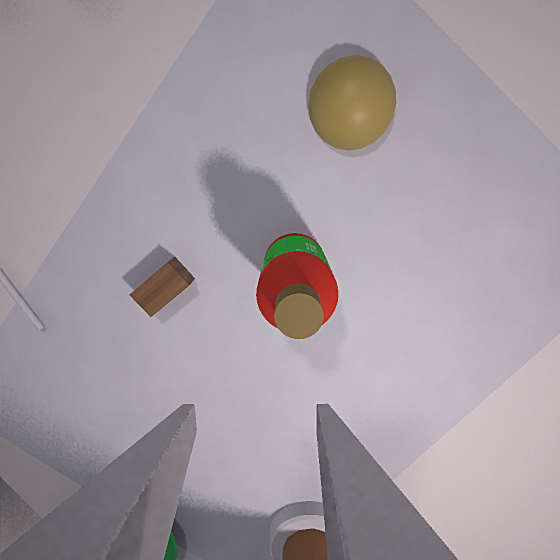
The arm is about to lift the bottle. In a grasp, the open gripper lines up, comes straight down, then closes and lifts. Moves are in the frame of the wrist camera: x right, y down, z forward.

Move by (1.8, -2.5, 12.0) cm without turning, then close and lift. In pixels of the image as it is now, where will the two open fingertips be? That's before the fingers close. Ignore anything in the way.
(268, 306) and (326, 306)

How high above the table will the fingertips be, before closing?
11.0 cm

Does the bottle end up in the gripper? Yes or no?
Yes

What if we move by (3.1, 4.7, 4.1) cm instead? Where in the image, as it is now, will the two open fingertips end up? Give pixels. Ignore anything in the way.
(293, 494) and (381, 495)

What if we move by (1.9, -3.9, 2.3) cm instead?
(263, 287) and (363, 286)
